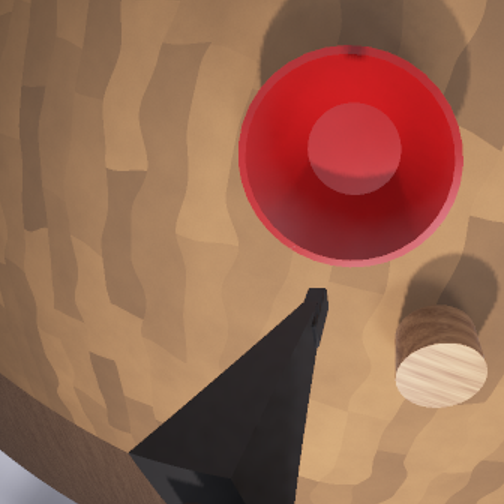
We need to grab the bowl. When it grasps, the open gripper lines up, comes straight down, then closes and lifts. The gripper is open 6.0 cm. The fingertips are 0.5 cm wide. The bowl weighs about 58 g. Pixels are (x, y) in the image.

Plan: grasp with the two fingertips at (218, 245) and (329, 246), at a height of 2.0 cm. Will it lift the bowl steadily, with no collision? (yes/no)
no
